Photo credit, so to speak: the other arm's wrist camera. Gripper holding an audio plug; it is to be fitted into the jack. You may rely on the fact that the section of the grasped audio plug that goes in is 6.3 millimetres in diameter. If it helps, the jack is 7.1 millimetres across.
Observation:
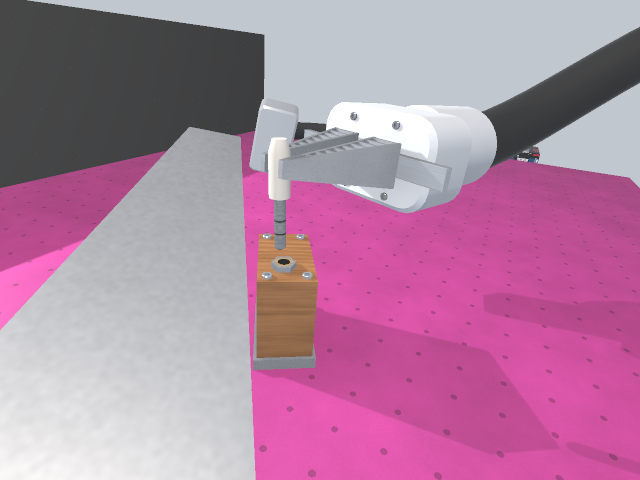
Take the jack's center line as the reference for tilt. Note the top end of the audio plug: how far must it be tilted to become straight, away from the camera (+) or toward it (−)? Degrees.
-2°
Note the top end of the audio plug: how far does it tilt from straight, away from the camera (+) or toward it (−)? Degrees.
2°
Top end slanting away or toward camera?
away
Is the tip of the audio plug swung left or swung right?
It's swung right.
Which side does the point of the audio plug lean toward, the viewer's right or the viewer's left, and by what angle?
The viewer's right, 2°
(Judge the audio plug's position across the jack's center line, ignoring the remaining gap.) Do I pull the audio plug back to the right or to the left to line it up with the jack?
right
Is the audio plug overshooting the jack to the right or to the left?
left
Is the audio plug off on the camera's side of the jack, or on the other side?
the camera's side
